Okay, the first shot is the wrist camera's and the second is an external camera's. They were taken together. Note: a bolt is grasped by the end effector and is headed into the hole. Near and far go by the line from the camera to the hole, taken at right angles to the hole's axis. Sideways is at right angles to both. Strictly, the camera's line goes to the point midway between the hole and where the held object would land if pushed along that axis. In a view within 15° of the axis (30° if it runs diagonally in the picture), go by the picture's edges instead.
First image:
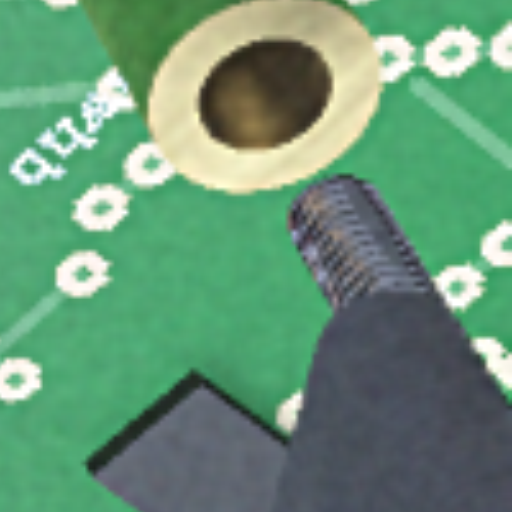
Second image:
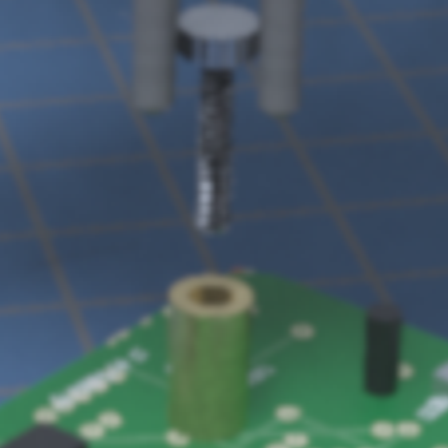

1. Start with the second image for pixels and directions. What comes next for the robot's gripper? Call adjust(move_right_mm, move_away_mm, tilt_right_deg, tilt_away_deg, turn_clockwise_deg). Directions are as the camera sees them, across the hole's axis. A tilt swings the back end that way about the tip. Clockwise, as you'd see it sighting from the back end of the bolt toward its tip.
adjust(0.0, 0.1, 0, 0, 0)
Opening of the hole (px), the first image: x=264, y=95
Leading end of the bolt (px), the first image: x=333, y=212
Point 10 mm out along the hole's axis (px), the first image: x=365, y=264
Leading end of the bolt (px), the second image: x=213, y=227
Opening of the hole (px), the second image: x=211, y=295
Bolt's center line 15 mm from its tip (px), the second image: x=217, y=73
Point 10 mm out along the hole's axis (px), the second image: x=213, y=196
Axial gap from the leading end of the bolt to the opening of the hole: 7 mm
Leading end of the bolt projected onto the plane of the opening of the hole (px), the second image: x=211, y=296
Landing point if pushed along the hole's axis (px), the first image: x=264, y=97
